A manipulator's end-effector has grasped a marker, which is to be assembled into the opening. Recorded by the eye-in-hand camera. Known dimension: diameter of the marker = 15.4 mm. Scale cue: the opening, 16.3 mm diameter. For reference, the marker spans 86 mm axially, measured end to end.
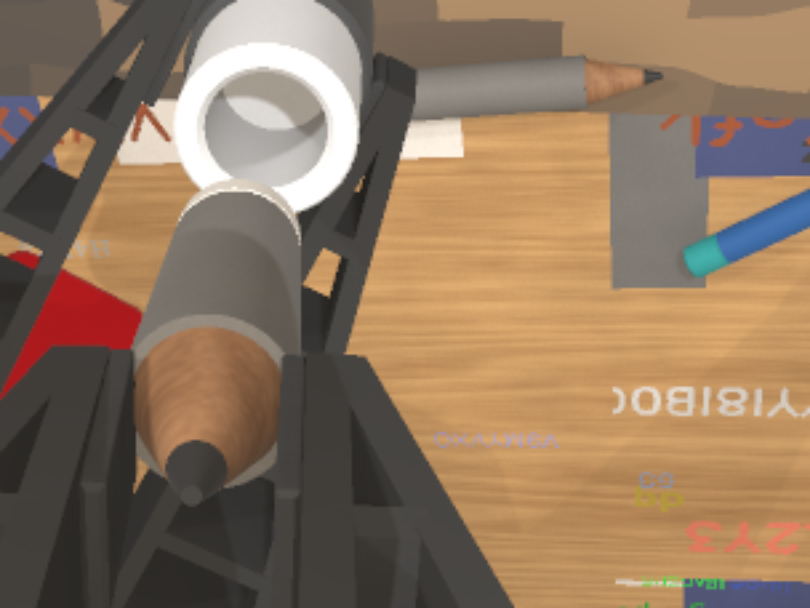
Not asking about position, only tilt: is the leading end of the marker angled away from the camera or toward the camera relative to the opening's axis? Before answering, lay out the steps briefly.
Leading end at (238, 239)
50 mm back along its center line: (217, 353)
If it were straight, that would be at (192, 460)
The difference has a component of 103.3 px toward the camera
At about 9.12 px/mm, that's 103.3 / 9.12 = 11.3 mm
Its back end leans asin(11.3 / 50) = 13° that way, so its leading end points away from the camera
=> Away
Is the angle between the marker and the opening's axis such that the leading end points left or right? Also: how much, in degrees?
0°
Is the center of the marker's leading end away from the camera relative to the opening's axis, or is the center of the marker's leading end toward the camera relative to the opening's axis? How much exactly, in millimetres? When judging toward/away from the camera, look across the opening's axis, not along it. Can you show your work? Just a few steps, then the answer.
Leading end at (238, 239), opening at (265, 133)
Gap along the axis ≈ 18.6 mm
Pushed straight in, it lands at (250, 179)
Its miss has a component of 48.4 px away from the camera
Scale that way ≈ 7.01 px/mm
Offset = 48.4 / 7.01 = 6.9 mm
=> 6.9 mm away
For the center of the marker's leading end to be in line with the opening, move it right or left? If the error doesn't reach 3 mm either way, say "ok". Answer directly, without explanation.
ok
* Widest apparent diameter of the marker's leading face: 109 px
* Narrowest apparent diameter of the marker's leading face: 105 px
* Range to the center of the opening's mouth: 21.4 cm
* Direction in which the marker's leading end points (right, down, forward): [0.02, -0.23, 0.97]
